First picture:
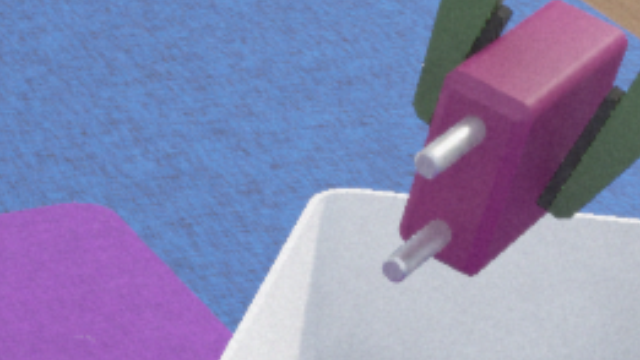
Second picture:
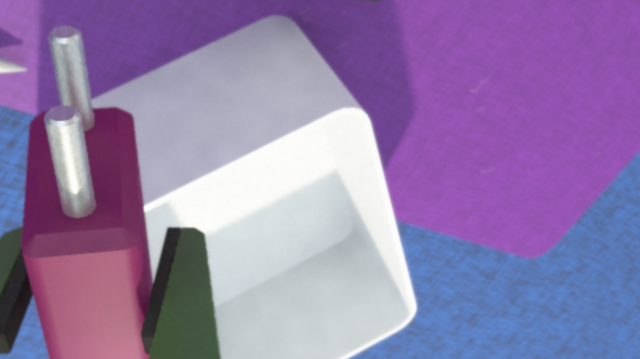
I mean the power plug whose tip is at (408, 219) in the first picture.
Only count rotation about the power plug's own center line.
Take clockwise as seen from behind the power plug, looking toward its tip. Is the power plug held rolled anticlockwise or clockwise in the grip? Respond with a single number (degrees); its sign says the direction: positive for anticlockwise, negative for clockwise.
-12.4
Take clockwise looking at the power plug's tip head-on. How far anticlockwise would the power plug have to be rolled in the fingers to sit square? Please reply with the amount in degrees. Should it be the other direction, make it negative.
-12.4
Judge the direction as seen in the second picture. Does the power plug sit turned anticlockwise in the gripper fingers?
Yes
